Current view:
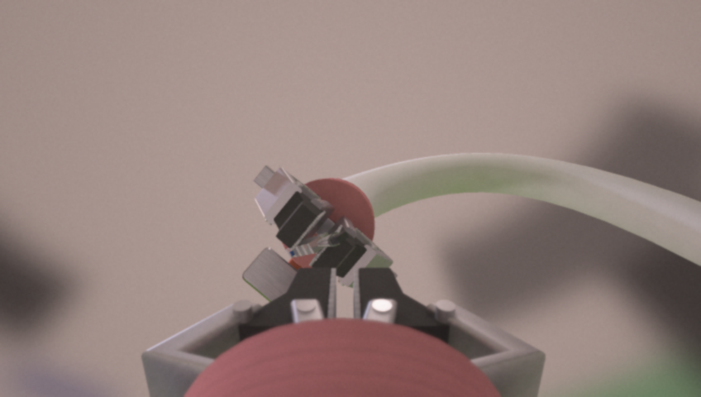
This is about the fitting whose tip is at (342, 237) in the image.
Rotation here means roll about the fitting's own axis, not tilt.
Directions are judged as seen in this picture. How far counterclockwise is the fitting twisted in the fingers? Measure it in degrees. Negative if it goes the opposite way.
-18

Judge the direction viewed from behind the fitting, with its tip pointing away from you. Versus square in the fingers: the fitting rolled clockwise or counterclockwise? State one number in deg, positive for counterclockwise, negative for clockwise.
18

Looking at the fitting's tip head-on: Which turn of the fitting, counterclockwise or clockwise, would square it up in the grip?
Counterclockwise
